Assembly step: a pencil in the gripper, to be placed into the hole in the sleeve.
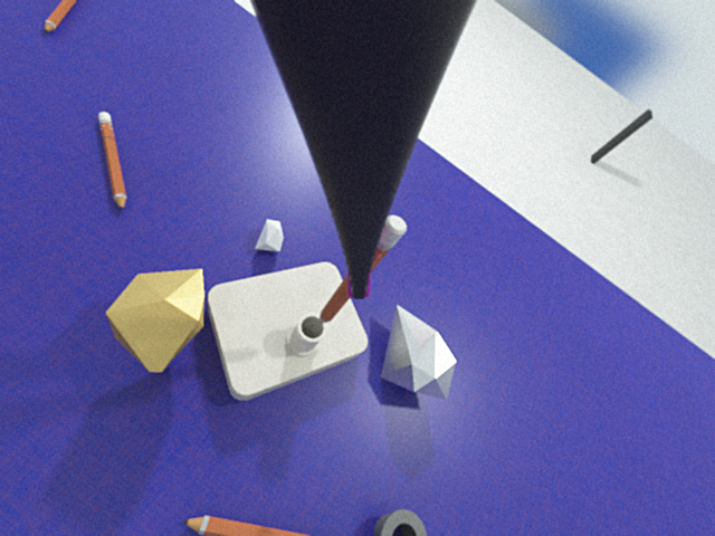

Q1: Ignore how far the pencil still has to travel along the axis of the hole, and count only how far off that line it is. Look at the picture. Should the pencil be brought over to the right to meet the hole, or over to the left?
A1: left
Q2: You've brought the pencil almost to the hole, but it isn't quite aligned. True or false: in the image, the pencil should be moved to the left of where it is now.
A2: True
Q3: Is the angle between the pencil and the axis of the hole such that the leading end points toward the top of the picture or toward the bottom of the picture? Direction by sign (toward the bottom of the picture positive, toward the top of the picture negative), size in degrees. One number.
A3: 0
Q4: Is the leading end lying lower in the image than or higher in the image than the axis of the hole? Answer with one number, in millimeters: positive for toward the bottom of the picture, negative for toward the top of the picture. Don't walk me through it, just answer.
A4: 3
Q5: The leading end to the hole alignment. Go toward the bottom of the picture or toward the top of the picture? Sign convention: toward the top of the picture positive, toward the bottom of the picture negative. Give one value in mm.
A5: 3
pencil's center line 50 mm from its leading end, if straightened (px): (352, 282)
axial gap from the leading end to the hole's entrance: 15 mm
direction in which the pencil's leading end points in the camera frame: [-0.35, 0.48, 0.80]
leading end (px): (320, 322)
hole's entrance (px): (312, 327)
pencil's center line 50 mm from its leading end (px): (352, 281)
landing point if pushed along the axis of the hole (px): (314, 331)
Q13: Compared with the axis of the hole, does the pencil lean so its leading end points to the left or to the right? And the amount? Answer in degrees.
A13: 0°
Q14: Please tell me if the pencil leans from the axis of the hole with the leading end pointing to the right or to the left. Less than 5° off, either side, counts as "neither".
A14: neither
